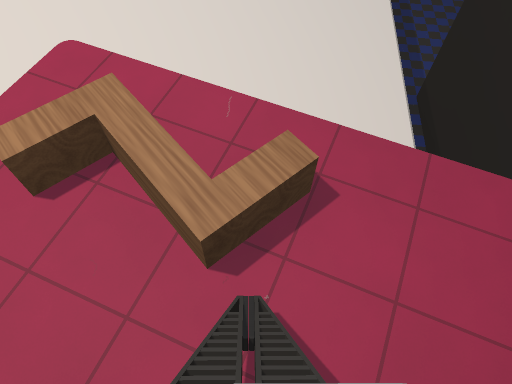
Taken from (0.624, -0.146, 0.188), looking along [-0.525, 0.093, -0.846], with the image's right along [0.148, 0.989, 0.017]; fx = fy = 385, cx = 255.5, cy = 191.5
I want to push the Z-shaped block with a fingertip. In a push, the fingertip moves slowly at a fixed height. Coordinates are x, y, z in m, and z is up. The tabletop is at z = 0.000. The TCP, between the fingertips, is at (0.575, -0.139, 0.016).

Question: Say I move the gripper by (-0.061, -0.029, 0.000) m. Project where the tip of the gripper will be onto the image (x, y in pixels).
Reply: (177, 193)

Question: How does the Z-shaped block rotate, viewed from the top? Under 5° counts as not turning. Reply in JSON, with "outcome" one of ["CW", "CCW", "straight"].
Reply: {"outcome": "straight"}
